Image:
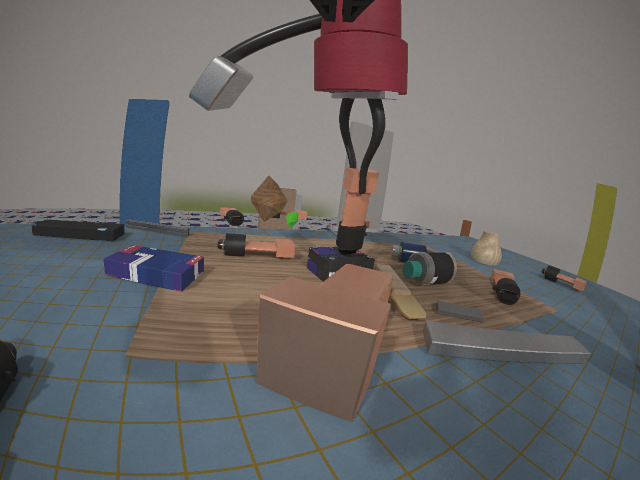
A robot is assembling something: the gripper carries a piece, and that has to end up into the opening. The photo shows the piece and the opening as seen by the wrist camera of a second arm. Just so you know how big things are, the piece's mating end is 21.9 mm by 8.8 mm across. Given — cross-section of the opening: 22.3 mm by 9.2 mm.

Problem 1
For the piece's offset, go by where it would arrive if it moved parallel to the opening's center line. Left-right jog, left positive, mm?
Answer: -5.9 mm
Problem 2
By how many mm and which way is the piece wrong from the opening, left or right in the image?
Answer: 5.9 mm left
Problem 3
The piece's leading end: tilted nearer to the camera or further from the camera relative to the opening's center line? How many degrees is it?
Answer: further, 11°
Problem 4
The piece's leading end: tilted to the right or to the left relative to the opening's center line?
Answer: left
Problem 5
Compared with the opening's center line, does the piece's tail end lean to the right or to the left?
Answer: right
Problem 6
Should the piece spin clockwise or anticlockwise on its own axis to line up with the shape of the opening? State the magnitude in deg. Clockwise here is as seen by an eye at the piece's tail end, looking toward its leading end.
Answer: anticlockwise, 1°
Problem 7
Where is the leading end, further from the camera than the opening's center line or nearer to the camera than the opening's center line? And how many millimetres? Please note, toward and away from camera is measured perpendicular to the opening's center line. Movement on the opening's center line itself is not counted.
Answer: Unclear from this view: somewhere between 7.0 mm nearer and 10.0 mm further. A closer look or another angle would help.
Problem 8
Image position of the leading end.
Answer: (347,252)
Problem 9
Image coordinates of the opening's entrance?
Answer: (352,254)
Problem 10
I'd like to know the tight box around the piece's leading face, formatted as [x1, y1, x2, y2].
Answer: [339, 250, 355, 254]
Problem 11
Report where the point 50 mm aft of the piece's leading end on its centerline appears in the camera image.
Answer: (356,205)
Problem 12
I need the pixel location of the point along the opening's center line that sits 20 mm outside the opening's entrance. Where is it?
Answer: (356,236)
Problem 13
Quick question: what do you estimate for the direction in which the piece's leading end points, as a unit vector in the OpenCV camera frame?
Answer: [-0.13, 0.90, 0.41]
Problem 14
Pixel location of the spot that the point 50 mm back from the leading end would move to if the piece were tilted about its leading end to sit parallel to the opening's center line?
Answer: (355,203)
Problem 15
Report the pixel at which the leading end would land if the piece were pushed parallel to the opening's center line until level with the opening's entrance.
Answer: (347,254)
